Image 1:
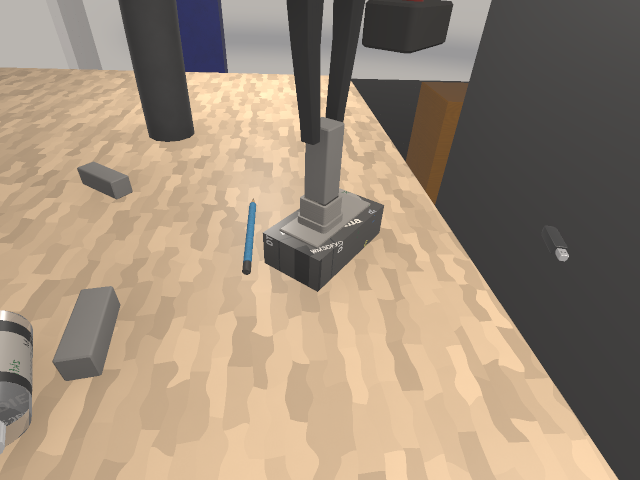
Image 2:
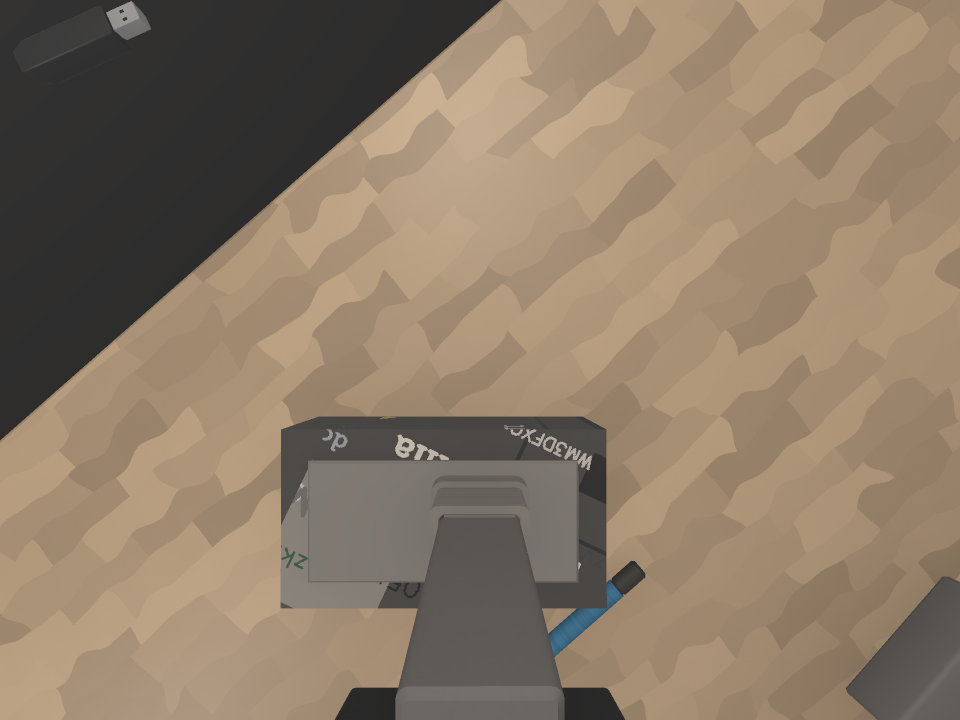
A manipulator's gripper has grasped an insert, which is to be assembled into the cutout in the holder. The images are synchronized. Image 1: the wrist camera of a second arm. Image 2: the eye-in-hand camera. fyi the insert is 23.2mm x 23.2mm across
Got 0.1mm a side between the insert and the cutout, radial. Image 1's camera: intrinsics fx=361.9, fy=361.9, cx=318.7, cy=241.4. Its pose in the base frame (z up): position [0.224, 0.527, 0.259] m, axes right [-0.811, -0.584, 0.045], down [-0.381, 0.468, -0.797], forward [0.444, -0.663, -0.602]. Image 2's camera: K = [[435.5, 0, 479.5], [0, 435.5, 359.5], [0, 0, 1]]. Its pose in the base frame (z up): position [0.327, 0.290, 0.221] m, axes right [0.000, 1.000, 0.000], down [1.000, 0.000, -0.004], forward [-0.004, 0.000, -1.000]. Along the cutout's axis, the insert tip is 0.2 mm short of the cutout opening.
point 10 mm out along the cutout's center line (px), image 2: (479, 572)
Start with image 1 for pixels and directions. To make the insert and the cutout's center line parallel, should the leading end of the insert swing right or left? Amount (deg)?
0°
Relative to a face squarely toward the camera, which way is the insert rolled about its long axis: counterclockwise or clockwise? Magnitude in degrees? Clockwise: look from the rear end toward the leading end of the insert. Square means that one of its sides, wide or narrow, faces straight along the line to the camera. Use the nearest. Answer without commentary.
clockwise, 34°
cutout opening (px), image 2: (479, 555)
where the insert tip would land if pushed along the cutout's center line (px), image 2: (479, 556)
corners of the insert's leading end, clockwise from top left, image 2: (443, 519), (516, 519), (516, 592), (443, 593)
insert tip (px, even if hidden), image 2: (479, 556)
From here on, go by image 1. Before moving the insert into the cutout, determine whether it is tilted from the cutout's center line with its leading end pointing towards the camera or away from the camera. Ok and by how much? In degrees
0°
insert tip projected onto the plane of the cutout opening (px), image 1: (321, 196)
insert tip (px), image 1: (321, 196)
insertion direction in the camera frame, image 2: [0.00, 0.00, 1.00]
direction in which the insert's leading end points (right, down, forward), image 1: [-0.04, 0.80, 0.60]
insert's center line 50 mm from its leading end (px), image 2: (479, 685)
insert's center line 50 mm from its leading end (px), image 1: (324, 143)
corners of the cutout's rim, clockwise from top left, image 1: (303, 197), (318, 187), (339, 195), (324, 206)
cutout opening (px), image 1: (321, 196)
